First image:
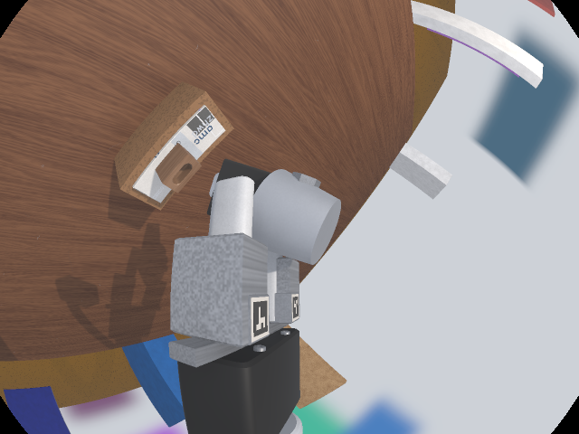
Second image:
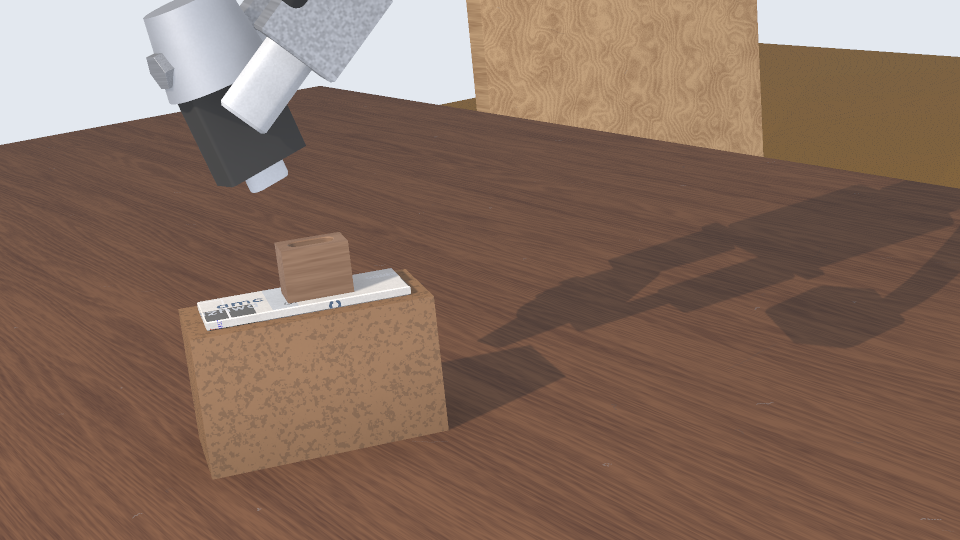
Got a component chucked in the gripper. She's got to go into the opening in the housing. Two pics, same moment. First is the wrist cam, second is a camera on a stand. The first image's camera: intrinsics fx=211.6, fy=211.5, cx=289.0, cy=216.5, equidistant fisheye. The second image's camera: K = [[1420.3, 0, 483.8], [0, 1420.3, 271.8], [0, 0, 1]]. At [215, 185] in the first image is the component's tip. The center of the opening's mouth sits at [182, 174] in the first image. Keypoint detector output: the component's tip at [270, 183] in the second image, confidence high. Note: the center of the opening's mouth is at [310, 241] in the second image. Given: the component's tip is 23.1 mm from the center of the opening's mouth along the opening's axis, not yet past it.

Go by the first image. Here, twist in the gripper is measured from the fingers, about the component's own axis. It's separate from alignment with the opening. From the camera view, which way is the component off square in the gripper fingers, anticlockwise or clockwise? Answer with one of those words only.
anticlockwise

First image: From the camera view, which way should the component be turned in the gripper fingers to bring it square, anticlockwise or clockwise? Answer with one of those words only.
clockwise
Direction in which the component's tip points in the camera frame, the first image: [-0.84, -0.36, 0.40]

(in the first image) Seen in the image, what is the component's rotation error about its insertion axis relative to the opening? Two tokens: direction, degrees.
anticlockwise 18

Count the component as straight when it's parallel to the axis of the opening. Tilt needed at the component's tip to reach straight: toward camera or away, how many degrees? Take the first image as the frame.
Toward, 4°

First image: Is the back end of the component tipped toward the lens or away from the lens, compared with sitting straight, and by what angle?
Toward the lens, 4°
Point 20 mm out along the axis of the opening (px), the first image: [193, 189]
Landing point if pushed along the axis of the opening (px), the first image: [200, 168]
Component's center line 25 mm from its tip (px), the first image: [244, 197]
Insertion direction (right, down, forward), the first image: [-0.68, -0.60, 0.42]
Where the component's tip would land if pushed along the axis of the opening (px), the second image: [278, 241]

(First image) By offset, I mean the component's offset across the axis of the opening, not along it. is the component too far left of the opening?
no

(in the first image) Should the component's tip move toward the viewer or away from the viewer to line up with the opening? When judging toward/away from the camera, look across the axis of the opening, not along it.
Toward
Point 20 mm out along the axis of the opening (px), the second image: [303, 190]

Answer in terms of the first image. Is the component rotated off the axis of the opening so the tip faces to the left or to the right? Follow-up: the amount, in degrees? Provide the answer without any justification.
17° left

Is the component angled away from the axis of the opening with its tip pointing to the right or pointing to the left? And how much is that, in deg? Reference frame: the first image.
17° left
